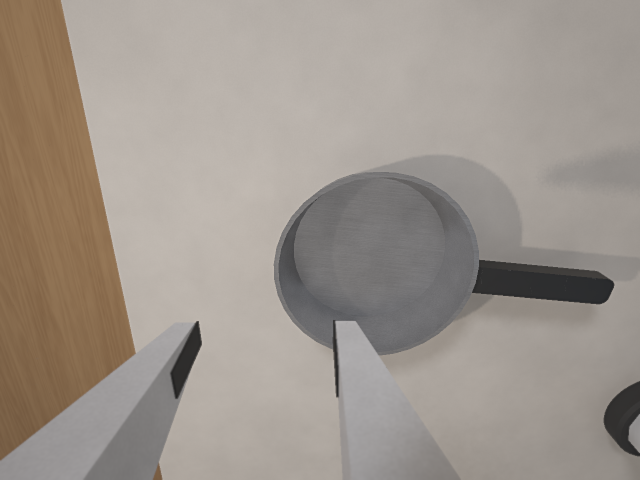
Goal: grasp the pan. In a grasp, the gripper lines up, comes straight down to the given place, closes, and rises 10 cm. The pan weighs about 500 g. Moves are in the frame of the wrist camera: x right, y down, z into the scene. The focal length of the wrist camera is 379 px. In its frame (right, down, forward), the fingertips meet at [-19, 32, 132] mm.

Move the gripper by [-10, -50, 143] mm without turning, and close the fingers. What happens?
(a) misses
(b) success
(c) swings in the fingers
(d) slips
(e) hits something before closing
c

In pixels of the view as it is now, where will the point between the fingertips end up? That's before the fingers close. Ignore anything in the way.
[280, 215]

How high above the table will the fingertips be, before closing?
28 mm

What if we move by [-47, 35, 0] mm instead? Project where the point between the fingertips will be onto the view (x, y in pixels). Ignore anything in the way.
[132, 434]

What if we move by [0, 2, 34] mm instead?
[277, 316]

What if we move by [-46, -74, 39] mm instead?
[177, 147]

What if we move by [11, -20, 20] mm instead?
[301, 268]
